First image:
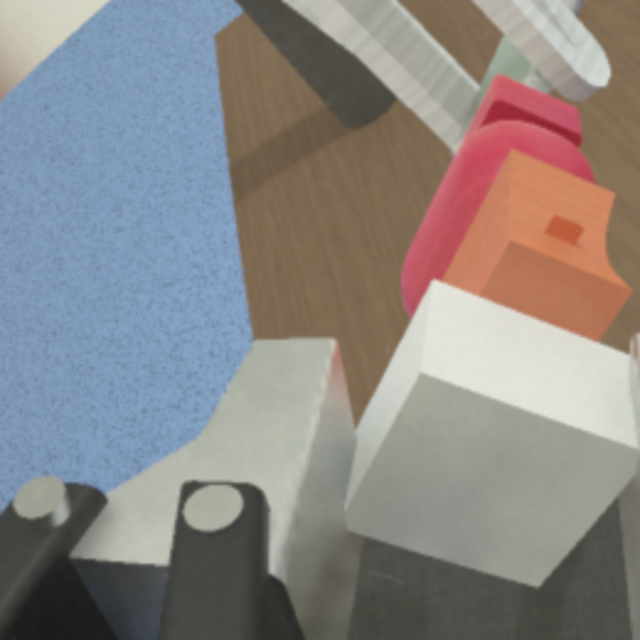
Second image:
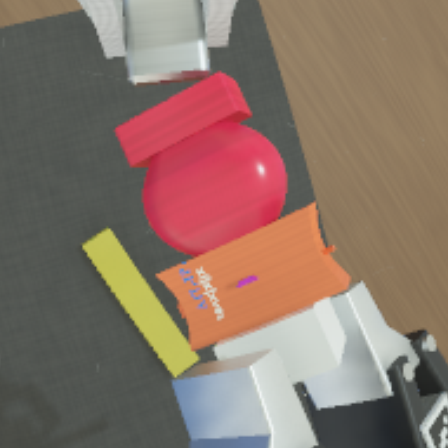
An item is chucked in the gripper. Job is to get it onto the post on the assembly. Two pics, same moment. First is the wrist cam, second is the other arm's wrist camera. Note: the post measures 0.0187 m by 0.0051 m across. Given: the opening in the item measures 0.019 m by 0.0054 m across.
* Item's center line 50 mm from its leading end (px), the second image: x=269, y=309
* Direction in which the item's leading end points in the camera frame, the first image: [0.02, -0.58, 0.81]
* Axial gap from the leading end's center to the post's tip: 4.7 mm
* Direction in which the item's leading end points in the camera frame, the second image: [-0.41, -0.89, 0.21]
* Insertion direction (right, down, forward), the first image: [0.24, -0.73, 0.64]
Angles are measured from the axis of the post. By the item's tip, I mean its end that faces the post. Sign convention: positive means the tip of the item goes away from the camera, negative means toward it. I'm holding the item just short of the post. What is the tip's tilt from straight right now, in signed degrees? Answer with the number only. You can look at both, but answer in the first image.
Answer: 16.2
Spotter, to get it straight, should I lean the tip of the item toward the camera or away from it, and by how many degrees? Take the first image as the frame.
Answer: Toward the camera, 16.2°
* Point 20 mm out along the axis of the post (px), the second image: x=178, y=170
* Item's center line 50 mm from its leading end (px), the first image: x=490, y=389
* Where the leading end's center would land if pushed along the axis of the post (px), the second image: x=173, y=84
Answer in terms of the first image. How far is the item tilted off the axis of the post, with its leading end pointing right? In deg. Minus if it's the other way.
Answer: -8.3
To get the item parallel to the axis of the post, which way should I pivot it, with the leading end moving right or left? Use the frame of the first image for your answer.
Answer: Right
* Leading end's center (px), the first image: x=499, y=165
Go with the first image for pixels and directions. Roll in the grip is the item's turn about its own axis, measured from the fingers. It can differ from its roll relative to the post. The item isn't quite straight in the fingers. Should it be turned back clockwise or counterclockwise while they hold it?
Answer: It should be turned back counterclockwise, 27.2 degrees.
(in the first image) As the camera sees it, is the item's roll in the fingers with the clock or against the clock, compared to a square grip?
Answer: with the clock
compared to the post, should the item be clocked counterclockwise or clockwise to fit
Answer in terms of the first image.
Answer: clockwise
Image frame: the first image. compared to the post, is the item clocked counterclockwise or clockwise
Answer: counterclockwise
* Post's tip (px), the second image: x=169, y=81
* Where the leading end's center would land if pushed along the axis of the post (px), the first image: x=506, y=146
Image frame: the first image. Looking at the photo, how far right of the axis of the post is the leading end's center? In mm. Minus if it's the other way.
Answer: 2.3
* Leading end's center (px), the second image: x=175, y=103
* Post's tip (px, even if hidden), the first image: x=493, y=139
